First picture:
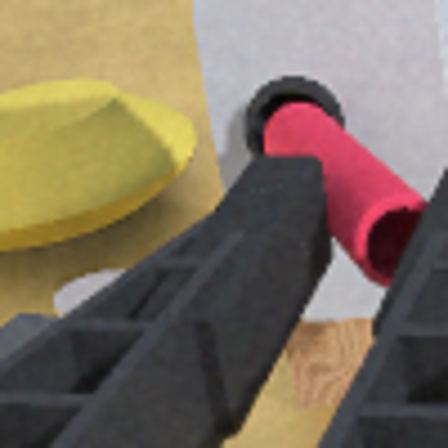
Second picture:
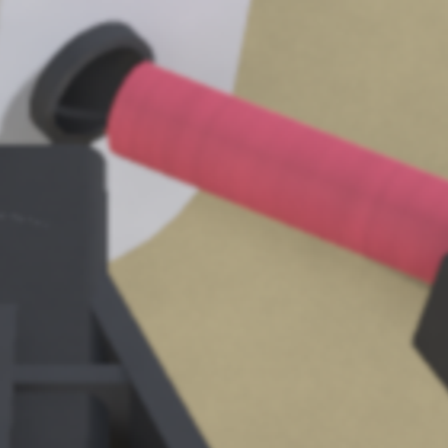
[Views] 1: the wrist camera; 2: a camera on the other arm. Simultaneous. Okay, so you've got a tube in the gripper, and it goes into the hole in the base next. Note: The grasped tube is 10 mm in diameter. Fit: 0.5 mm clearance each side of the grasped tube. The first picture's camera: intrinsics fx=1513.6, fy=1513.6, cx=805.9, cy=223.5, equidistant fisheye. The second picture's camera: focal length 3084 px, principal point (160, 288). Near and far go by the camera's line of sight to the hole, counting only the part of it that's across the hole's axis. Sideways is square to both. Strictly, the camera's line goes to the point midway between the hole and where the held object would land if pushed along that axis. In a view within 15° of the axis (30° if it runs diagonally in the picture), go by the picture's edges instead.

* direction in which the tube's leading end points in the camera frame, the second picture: [-0.86, -0.37, 0.35]
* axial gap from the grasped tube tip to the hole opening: 0.34 cm
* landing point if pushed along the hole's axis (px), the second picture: (112, 89)
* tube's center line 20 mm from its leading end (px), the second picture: (307, 179)
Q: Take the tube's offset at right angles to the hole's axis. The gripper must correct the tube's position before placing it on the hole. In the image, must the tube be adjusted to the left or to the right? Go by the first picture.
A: To the left
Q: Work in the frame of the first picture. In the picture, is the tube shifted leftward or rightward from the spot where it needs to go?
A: It's shifted rightward.
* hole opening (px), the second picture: (100, 93)
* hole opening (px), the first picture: (292, 130)
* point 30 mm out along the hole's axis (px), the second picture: (290, 276)
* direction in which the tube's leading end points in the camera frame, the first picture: [-0.49, -0.24, 0.84]
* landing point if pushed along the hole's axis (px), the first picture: (303, 130)
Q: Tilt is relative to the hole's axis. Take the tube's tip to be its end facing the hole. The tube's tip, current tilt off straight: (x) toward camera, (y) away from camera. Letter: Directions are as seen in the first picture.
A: y
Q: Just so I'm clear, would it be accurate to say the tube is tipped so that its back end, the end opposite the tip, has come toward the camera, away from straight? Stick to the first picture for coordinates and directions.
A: Yes
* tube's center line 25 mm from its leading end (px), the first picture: (336, 177)
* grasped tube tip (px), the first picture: (299, 139)
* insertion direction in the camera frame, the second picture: [-0.62, -0.62, 0.49]
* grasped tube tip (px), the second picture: (132, 109)
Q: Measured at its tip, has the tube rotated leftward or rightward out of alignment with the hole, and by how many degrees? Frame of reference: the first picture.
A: Leftward, 14°
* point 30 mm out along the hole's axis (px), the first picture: (252, 215)
